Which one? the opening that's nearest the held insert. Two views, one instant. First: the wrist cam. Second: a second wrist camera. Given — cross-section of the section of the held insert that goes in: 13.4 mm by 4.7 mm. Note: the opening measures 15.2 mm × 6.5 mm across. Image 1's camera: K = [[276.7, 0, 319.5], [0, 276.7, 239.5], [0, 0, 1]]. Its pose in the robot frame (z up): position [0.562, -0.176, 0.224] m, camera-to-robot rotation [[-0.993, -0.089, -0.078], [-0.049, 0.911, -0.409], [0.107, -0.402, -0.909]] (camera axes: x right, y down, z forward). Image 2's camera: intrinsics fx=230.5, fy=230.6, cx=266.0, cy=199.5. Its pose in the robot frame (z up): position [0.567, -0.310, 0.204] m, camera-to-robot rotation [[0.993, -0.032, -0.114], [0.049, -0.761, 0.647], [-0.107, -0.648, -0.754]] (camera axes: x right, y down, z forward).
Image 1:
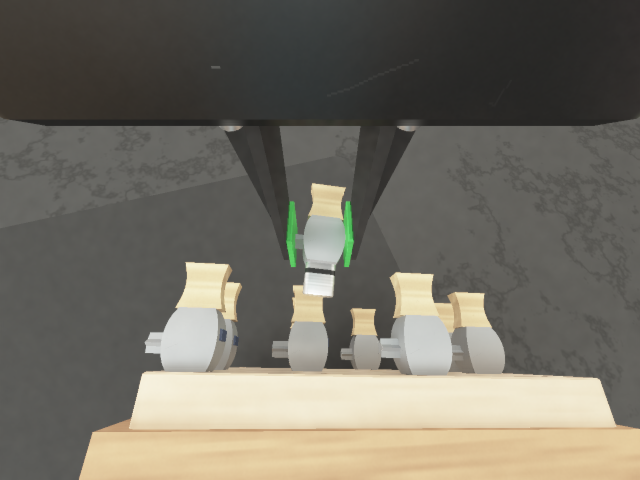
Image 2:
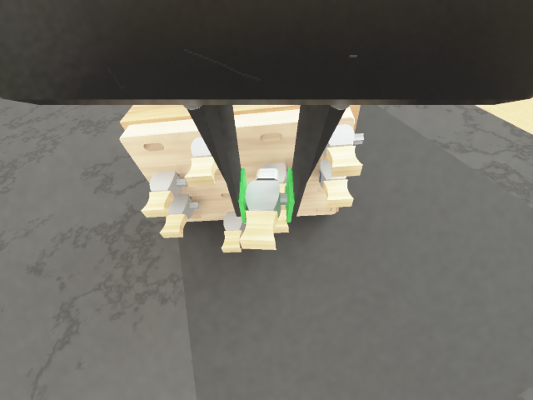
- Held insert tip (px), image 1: (317, 295)
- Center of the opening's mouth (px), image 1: (311, 373)
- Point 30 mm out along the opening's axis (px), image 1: (313, 293)
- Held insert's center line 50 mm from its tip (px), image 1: (327, 195)
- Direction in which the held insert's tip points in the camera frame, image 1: [-0.09, 0.92, -0.38]
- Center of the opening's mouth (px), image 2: (271, 137)
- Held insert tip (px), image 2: (267, 171)
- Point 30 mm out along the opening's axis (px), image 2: (271, 165)
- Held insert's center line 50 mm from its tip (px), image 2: (258, 238)
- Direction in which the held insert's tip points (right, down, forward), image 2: [0.09, -0.74, 0.67]
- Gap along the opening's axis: 29.9 mm
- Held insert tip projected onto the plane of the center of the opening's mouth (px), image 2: (268, 142)
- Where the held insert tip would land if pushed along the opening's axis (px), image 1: (316, 372)

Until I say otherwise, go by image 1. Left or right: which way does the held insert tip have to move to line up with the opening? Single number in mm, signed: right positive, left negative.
-2.0

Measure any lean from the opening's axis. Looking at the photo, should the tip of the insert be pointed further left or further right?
It should be pointed further right.

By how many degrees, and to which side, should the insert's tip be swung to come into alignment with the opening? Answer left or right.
4 degrees, right

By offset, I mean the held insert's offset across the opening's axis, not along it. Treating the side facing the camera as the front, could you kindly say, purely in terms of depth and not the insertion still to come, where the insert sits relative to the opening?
Behind it

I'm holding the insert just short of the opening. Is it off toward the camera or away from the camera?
It's off away from the camera.

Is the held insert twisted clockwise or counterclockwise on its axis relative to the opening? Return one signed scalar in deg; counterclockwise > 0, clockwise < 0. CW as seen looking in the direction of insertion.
-1
